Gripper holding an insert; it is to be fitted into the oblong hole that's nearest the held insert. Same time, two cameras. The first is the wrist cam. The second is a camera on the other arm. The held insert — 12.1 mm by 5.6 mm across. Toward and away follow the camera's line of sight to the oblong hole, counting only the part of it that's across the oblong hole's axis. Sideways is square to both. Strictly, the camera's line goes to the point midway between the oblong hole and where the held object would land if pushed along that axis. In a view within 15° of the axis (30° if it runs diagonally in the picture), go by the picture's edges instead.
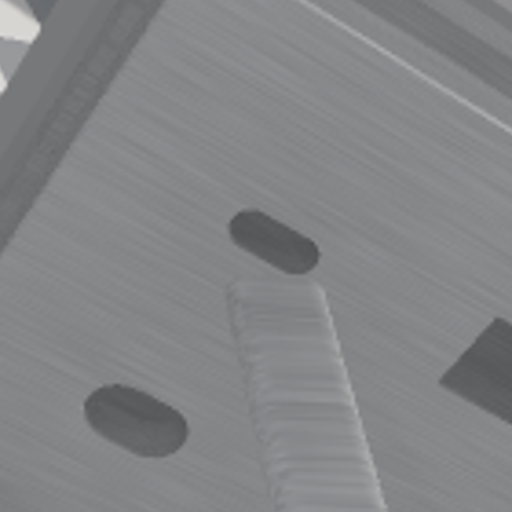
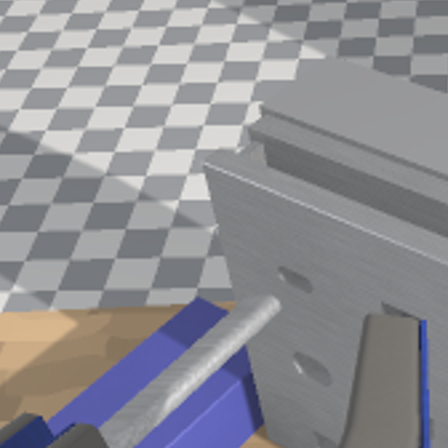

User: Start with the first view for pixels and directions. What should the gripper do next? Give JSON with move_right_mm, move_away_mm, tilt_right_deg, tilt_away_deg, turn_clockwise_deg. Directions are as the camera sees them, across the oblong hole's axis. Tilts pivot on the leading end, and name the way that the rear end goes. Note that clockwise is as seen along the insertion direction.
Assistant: {"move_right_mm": -0.5, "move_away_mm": 1.0, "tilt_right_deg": -10, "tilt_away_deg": 3, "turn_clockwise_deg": 23}
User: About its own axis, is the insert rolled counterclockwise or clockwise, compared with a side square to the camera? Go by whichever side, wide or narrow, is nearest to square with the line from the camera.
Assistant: clockwise
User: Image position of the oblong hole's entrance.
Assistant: (273, 242)
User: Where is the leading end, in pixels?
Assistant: (274, 297)
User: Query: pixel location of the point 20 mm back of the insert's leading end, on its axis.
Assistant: (299, 397)
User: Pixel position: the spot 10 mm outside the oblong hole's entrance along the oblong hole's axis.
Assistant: (271, 290)
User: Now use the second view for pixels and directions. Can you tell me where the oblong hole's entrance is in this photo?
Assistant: (295, 279)
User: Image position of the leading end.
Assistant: (262, 304)
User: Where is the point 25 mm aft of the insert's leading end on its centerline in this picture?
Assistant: (204, 357)
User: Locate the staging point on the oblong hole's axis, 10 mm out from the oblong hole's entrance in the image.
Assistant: (270, 301)
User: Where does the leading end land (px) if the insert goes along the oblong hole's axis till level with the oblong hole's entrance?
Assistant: (294, 276)
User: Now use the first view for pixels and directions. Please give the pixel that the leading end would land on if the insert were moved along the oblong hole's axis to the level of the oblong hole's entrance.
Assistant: (277, 236)
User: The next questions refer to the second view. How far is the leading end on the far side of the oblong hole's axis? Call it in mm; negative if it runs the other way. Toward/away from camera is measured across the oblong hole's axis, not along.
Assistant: -1
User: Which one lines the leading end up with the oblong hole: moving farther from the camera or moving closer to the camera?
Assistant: farther
